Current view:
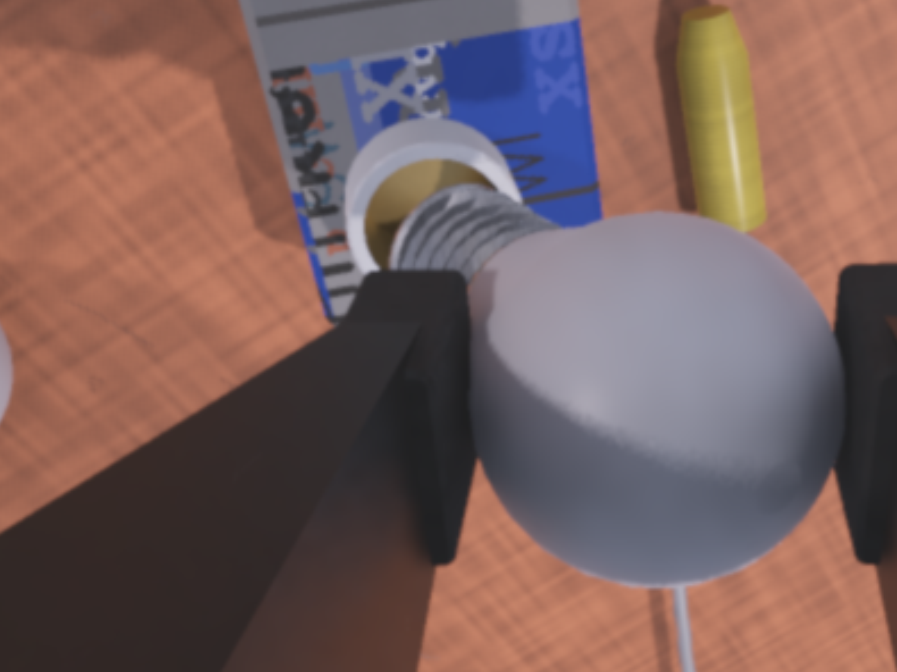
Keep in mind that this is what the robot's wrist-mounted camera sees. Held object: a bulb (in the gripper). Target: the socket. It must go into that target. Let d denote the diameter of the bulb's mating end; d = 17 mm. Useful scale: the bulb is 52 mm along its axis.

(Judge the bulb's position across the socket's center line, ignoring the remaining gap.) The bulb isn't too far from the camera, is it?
No, it isn't.

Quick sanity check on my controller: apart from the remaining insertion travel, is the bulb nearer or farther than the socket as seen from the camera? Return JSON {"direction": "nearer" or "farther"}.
{"direction": "nearer"}

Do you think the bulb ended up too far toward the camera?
Yes

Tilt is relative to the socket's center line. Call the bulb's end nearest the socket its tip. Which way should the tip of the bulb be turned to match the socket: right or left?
Right

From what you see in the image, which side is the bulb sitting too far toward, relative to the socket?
The right

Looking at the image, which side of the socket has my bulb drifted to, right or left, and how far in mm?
Right, 1.4 mm

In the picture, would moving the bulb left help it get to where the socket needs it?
Yes
